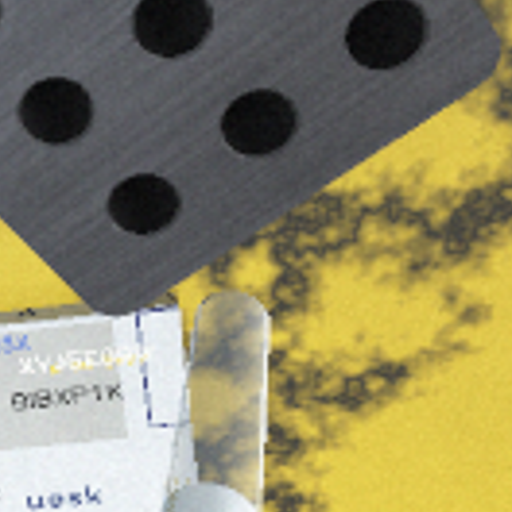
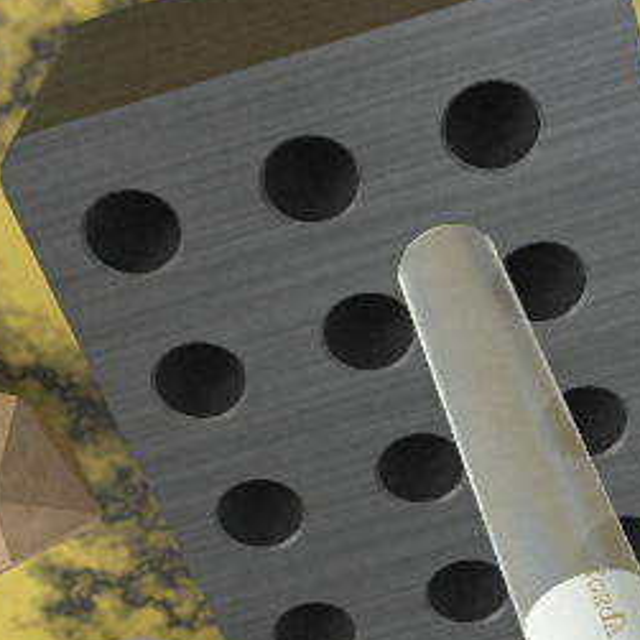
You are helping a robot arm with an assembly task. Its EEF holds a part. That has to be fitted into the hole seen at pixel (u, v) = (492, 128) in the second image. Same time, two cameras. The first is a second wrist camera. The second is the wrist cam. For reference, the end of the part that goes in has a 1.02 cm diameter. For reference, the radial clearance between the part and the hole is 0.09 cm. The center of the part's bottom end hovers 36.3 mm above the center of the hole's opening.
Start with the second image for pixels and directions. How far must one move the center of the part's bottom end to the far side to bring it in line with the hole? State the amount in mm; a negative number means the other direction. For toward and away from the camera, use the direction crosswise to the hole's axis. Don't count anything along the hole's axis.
3.2

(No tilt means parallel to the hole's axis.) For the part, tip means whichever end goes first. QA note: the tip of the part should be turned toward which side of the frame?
Right

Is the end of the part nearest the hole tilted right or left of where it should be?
left

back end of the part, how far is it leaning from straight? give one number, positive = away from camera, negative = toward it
+12°

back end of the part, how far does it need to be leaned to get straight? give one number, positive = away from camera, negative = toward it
-12°
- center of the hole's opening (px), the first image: (143, 206)
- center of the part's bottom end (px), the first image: (232, 318)
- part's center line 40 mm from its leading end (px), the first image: (212, 499)
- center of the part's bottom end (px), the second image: (445, 260)
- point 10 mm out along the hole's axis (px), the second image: (500, 162)
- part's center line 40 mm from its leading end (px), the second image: (572, 575)
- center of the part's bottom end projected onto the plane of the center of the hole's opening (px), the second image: (426, 116)
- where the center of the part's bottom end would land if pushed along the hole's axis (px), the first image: (192, 198)
